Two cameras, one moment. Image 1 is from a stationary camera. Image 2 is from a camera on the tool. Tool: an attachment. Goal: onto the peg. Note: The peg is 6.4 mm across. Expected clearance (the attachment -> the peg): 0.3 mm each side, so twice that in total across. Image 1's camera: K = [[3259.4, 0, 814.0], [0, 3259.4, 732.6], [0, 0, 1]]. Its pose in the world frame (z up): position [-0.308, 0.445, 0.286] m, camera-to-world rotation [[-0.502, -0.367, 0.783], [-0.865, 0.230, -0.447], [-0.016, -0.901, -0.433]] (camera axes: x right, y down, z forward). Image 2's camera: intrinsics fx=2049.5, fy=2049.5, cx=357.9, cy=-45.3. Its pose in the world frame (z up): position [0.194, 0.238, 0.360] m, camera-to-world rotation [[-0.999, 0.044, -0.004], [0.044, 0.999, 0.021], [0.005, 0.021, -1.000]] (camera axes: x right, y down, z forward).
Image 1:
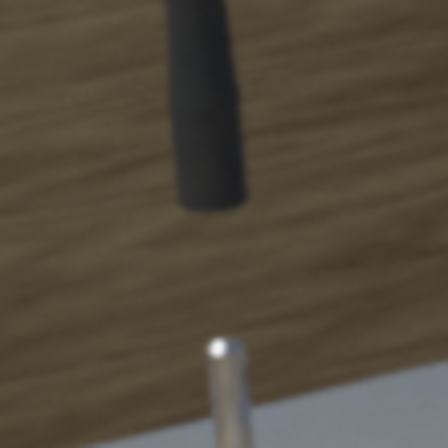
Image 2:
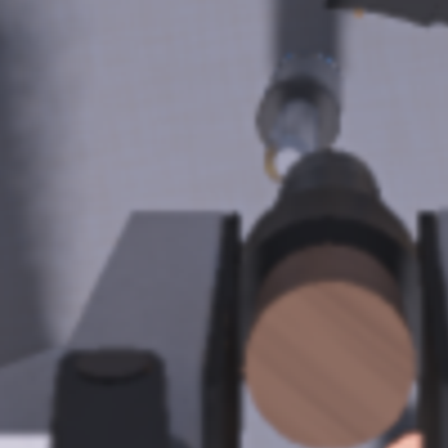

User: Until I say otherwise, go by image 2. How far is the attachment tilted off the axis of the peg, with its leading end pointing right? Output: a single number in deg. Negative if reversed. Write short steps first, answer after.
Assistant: Leading end at [329, 200]
50 mm back along its center line: [329, 277]
If it were straight, that would be at [324, 281]
The difference has a component of 5.5 px right
At about 11.52 px/mm, that's 5.5 / 11.52 = 0.5 mm
Its rear end leans asin(0.5 / 50) = 1° that way, so its leading end points left
So: -1
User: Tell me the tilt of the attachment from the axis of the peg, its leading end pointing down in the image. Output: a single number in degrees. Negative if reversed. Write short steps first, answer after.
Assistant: Leading end at [329, 200]
50 mm back along its center line: [329, 277]
If it were straight, that would be at [324, 281]
The difference has a component of 3.1 px up in the image
At about 11.48 px/mm, that's 3.1 / 11.48 = 0.3 mm
Its rear end leans asin(0.3 / 50) = 0° that way
So: 0
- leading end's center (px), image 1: [213, 203]
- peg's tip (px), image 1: [224, 338]
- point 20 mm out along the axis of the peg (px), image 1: [213, 225]
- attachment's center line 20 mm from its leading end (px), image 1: [202, 84]
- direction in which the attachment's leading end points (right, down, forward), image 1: [0.01, 0.90, 0.44]
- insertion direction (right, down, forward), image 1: [0.02, 0.90, 0.43]
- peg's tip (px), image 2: [288, 162]
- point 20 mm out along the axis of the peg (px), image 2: [283, 183]
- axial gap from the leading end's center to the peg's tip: 25.3 mm
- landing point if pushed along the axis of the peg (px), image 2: [331, 171]
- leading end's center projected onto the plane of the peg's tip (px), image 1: [227, 348]
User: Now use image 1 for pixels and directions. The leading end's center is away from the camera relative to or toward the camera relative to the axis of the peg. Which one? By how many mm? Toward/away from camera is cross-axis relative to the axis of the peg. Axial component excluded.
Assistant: 5.3 mm toward
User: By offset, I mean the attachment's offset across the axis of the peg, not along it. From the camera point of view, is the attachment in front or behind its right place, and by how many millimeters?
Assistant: In front, 5.3 mm
